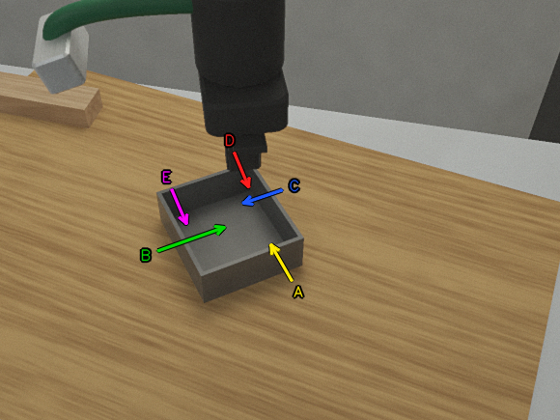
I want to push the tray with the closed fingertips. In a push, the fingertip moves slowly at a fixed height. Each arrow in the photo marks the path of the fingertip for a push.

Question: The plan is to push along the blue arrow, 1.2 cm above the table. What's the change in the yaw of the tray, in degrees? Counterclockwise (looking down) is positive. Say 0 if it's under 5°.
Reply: 14
